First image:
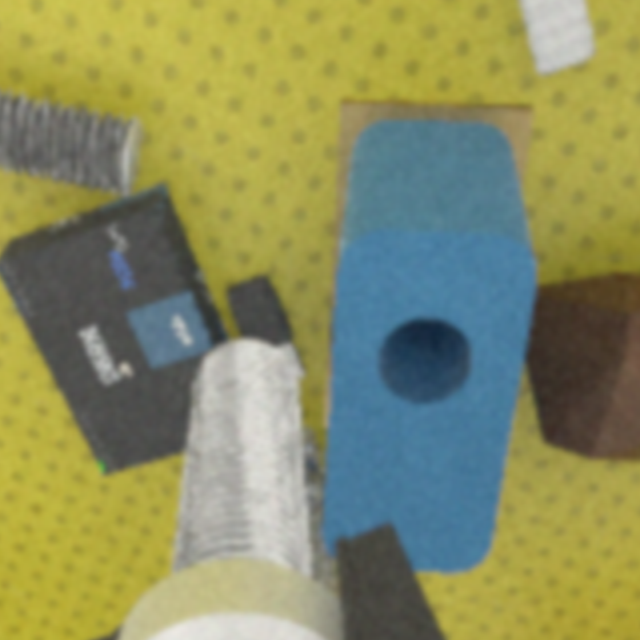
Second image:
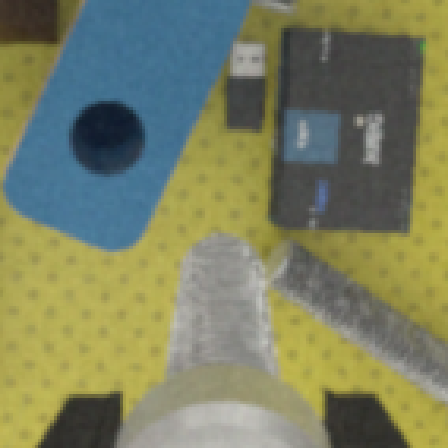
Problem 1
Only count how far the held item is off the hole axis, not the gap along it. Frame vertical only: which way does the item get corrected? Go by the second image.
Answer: Toward the top

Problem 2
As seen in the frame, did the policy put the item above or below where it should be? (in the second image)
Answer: Below

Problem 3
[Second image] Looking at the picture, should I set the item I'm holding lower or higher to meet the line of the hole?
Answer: higher

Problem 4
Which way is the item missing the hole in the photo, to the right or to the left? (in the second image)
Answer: It's missing it to the right.

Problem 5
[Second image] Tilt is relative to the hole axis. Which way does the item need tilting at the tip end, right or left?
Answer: Left

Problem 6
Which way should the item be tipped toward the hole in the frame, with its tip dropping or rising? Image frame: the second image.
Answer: dropping

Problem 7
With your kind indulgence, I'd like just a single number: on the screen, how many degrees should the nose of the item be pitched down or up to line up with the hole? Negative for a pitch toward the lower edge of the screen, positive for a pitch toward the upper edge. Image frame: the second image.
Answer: -3.3°

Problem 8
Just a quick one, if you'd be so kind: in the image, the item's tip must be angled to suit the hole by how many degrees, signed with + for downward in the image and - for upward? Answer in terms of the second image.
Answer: +3.3°
